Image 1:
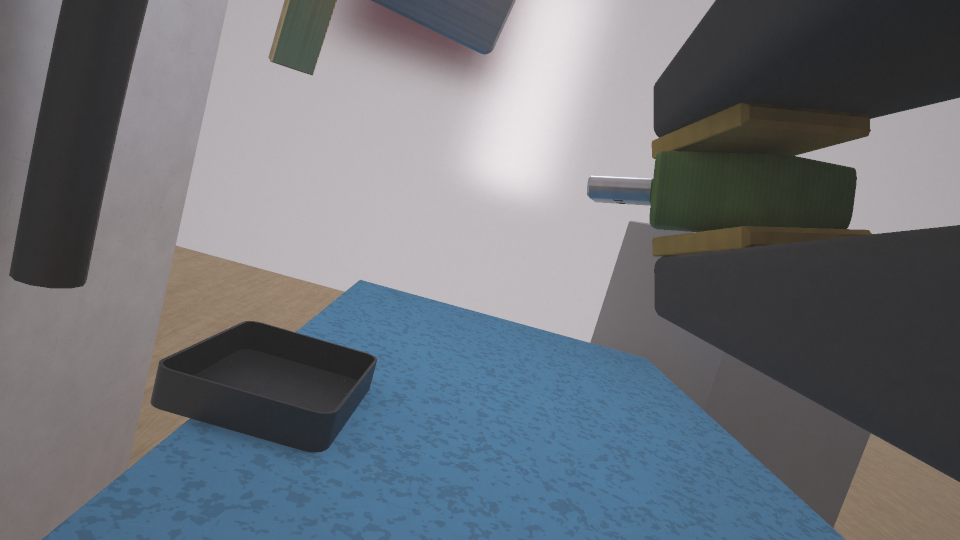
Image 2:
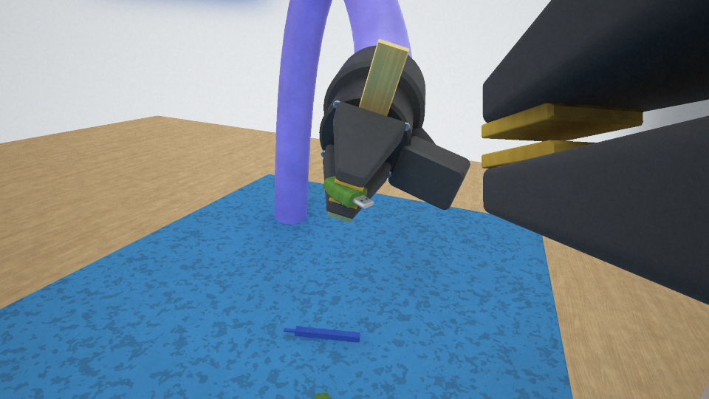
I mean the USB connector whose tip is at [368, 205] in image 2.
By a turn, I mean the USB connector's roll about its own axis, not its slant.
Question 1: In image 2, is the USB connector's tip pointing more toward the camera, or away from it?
Toward

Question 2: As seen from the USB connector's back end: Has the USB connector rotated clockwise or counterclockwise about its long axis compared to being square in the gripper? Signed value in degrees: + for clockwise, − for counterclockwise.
-2.8
